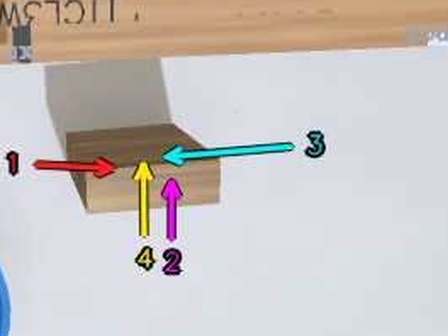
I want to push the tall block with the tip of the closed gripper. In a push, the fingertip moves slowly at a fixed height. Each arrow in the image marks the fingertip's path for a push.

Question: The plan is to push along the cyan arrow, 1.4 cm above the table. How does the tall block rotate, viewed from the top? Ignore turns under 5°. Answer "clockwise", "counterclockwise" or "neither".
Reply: neither
